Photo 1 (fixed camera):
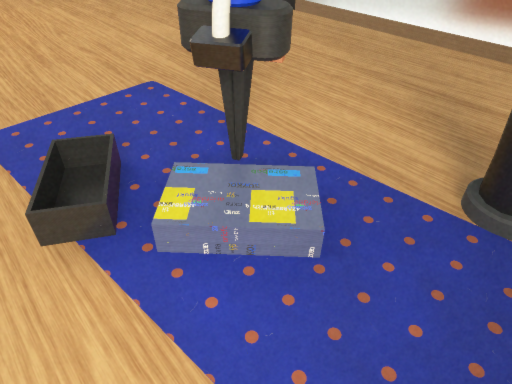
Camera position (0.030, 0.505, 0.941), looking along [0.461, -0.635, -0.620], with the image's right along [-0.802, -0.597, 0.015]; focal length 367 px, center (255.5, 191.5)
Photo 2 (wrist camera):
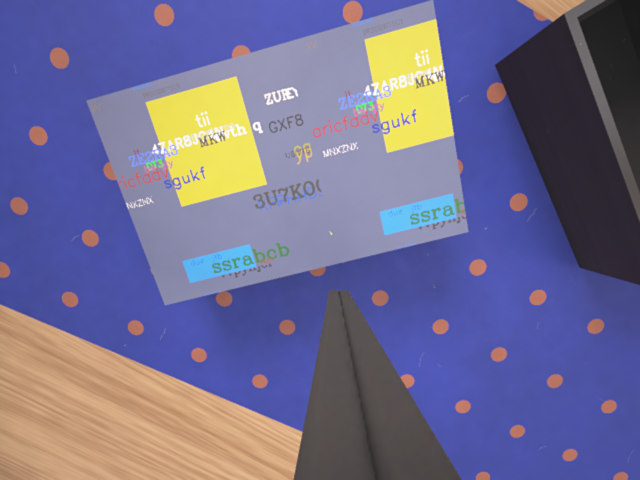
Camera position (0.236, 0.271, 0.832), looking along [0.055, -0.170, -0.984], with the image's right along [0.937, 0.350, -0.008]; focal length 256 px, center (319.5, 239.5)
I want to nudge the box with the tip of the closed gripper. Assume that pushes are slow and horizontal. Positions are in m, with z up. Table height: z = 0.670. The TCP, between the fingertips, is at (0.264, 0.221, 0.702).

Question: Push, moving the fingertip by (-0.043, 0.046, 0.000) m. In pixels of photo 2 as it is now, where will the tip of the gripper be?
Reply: (292, 190)

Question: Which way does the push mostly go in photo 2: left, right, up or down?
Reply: up

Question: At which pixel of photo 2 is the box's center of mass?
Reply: (289, 172)

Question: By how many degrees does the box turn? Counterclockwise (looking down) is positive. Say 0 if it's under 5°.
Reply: 0
